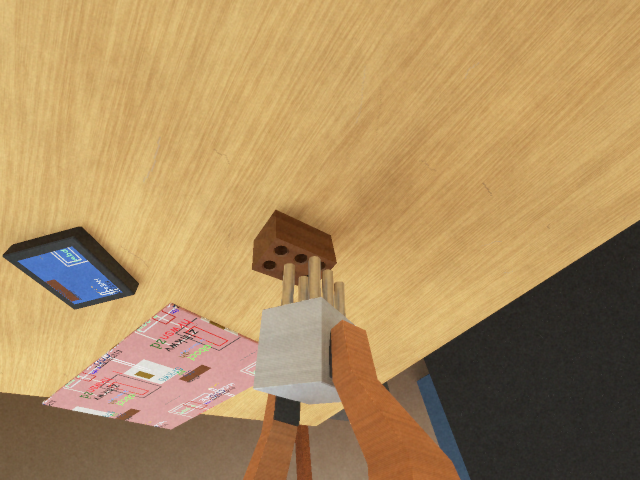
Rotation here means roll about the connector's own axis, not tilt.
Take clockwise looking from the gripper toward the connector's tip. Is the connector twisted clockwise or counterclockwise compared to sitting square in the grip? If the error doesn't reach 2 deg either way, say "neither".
clockwise
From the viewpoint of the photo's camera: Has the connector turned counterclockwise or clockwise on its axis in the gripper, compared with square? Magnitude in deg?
26 deg clockwise
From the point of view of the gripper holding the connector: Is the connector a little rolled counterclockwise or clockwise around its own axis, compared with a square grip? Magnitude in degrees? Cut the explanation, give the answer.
26 deg clockwise
